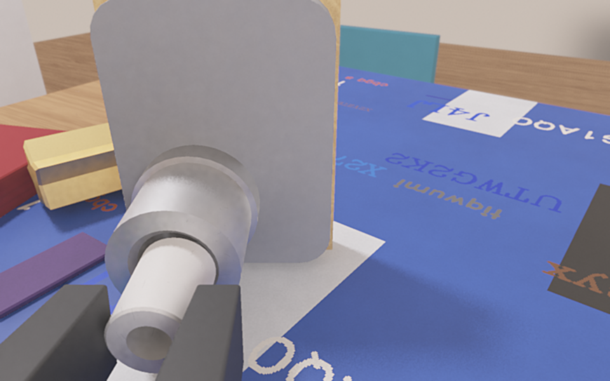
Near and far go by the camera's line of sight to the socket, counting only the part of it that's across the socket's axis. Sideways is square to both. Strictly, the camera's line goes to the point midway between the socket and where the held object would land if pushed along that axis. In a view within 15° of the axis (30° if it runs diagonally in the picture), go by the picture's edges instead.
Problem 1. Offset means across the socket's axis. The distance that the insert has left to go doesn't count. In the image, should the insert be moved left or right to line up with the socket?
Left
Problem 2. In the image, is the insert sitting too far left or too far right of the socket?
Right
